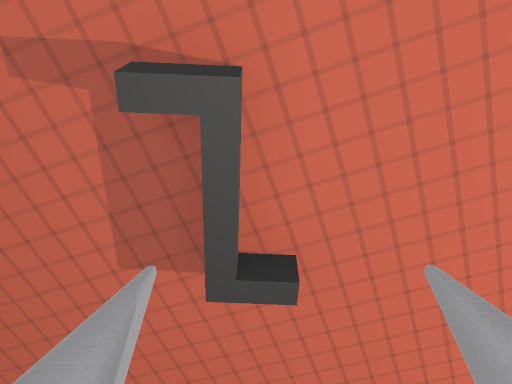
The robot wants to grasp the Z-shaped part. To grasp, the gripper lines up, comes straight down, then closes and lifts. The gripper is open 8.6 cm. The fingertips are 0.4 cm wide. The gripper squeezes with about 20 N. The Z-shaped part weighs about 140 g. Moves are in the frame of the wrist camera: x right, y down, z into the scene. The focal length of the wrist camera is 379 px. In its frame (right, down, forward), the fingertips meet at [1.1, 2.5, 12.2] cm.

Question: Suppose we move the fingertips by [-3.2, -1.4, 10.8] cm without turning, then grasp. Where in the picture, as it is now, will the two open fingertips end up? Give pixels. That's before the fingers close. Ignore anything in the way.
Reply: [150, 210] and [292, 209]

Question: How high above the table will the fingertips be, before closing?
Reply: 3.5 cm

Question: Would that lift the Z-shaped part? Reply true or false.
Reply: false

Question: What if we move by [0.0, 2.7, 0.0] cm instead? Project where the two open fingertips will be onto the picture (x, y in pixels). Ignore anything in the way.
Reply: [156, 354] and [424, 354]
